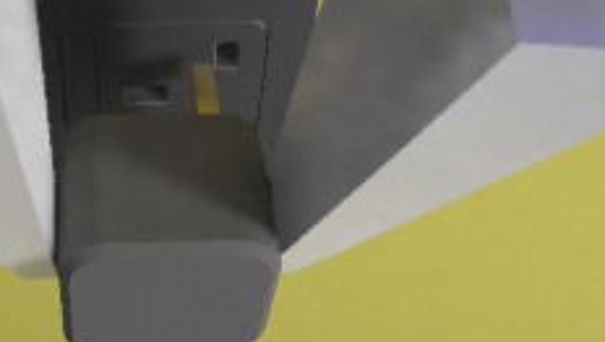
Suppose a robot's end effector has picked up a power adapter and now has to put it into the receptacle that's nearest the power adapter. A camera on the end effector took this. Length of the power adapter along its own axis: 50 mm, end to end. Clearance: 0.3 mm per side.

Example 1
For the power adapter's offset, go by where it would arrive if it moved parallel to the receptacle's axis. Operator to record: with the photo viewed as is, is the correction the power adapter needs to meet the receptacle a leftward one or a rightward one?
Rightward
